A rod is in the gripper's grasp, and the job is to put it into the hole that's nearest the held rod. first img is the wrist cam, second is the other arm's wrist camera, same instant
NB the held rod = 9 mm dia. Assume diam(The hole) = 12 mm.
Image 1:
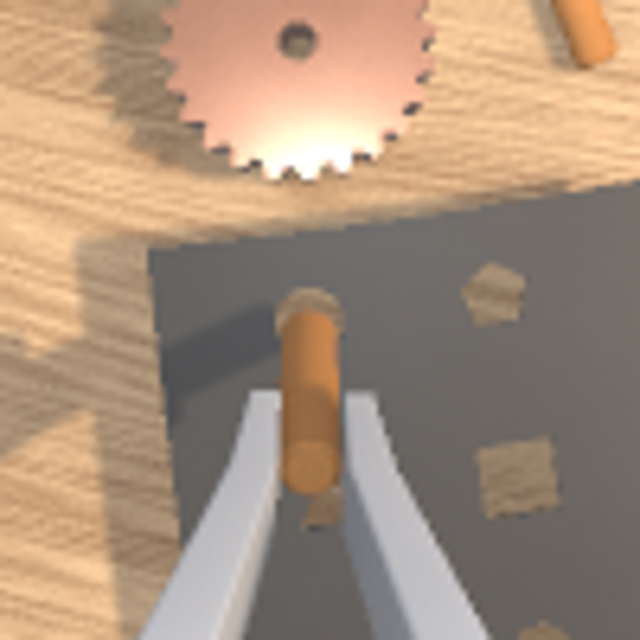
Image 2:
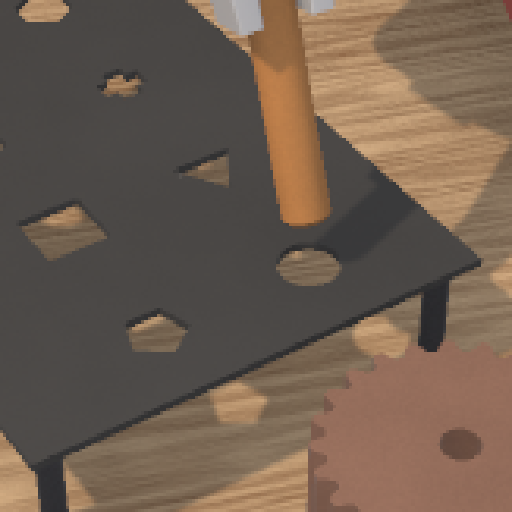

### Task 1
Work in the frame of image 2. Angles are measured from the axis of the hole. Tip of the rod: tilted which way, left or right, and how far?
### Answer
10° to the right
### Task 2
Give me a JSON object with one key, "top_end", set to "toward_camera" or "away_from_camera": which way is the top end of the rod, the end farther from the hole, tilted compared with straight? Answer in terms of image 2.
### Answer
{"top_end": "away_from_camera"}
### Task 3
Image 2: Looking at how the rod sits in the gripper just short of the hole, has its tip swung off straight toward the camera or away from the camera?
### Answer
Its tip has swung 17° toward the camera.
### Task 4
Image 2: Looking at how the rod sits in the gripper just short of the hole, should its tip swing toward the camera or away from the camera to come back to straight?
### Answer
Its tip should swing 17° away from the camera.
